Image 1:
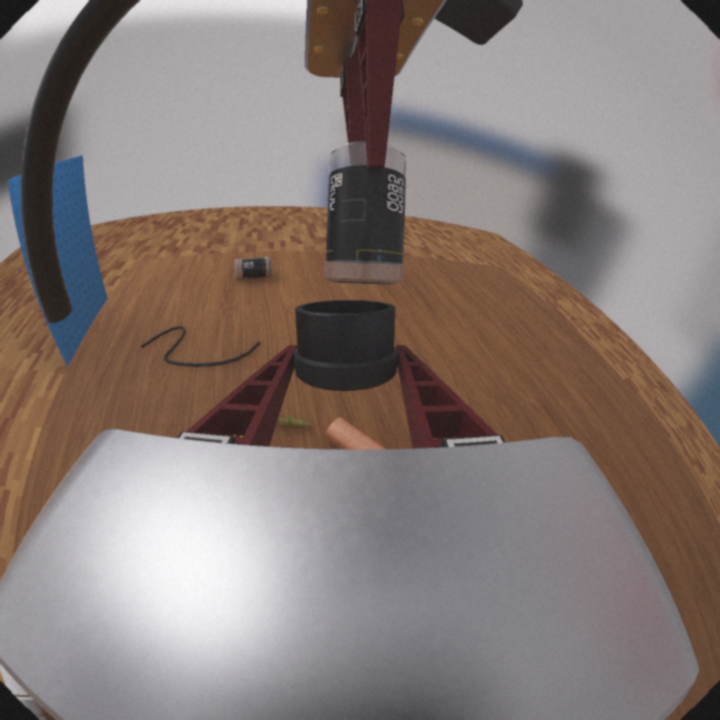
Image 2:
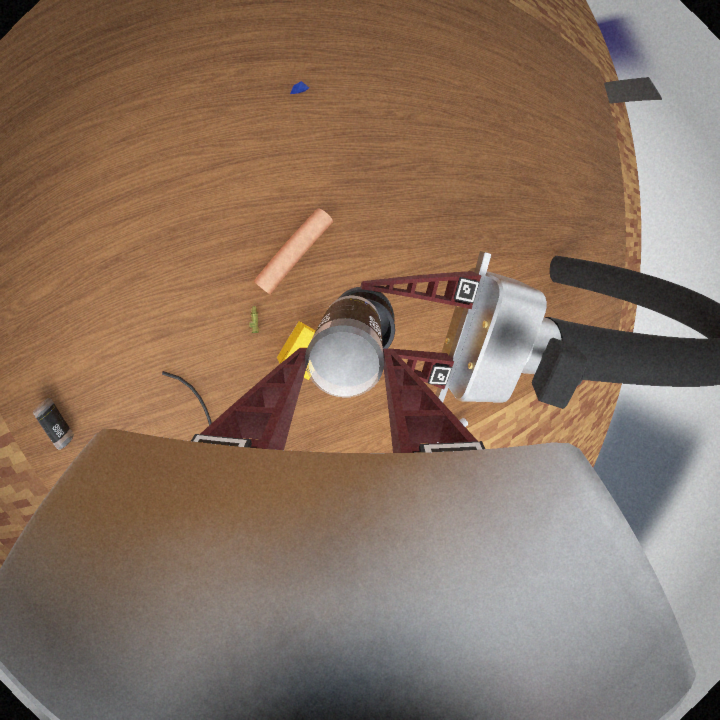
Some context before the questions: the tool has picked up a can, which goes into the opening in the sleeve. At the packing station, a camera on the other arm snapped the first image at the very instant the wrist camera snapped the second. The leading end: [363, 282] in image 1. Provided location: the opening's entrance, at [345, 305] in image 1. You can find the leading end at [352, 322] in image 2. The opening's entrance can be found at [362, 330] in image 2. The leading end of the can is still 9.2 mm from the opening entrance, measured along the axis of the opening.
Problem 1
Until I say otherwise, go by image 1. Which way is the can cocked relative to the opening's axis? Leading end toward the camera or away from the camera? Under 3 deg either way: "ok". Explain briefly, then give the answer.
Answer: If it were straight, the can would be seen about 86° from end-on
It's seen about 88° from end-on
Its back end leans 88 - 86 = 2° away from the camera, so its leading end points toward the camera
Answer: ok

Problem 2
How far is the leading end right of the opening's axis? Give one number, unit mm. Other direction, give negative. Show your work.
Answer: Leading end at [363, 282], opening at [345, 305]
Gap along the axis ≈ 9.2 mm
Pushed straight in, it lands at [363, 303]
Its miss has a component of 18.4 px right
Scale that way ≈ 2.34 px/mm
Offset = 18.4 / 2.34 = 7.9 mm
Answer: 7.9

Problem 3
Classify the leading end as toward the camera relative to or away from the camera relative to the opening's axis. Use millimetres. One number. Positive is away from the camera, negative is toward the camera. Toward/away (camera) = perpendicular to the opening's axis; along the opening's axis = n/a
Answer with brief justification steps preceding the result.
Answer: Image 1: leading end at [363, 282], opening at [345, 305]
Image 2: leading end at [352, 322], opening at [362, 330]
Let g be the gap along the axis, d the offset away from image 1's camera, and s the offset to the right in image 1
s ≈ 7.8 mm
In image 1 it looks 10.2 mm out along the axis: 0.99 g + 0.14 d = 10.2
In image 2 it looks -6.2 mm across the axis (right is positive): -0.99 d + 0.16 s = -6.2
Solving: g = 9.2 mm, d = 7.5 mm
Answer: 7.5

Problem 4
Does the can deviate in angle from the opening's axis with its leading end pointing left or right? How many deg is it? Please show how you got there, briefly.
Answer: Leading end at [363, 282]
50 mm back along its center line: [367, 172]
If it were straight, that would be at [363, 171]
The difference has a component of 3.9 px right
At about 2.31 px/mm, that's 3.9 / 2.31 = 1.7 mm
Its back end leans asin(1.7 / 50) = 2° that way, so its leading end points left
Answer: Left, 2 deg
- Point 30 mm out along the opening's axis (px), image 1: [344, 233]
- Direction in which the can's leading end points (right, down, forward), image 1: [-0.03, 0.96, 0.29]
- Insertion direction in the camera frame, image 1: [0.00, 0.95, 0.32]
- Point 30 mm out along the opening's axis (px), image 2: [362, 350]
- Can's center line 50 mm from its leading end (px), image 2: [345, 356]
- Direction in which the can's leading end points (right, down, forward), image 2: [0.04, -0.42, 0.91]
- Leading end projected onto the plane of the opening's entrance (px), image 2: [352, 317]

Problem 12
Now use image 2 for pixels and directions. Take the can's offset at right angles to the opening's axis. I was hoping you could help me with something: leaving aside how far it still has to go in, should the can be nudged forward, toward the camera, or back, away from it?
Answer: back

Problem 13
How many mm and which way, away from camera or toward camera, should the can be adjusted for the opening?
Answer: 8.7 mm away from the camera.

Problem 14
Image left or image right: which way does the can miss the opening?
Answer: Image left

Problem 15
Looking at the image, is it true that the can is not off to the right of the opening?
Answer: Yes
